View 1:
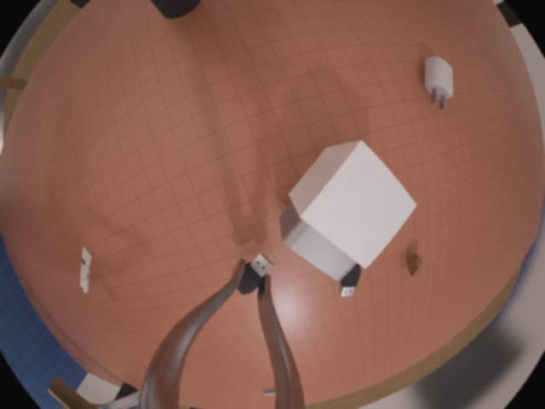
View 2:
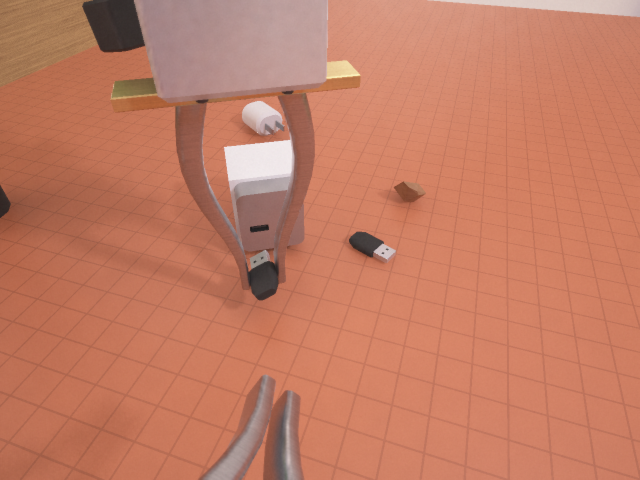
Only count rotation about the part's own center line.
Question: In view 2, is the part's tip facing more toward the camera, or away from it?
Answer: away
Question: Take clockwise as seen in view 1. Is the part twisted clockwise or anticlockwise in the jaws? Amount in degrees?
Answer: 26 degrees clockwise
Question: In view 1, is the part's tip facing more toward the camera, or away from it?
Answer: toward
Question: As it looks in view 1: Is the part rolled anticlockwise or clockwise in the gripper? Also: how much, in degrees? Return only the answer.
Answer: 26 degrees clockwise
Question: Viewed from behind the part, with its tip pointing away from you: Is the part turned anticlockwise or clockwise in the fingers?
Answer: anticlockwise
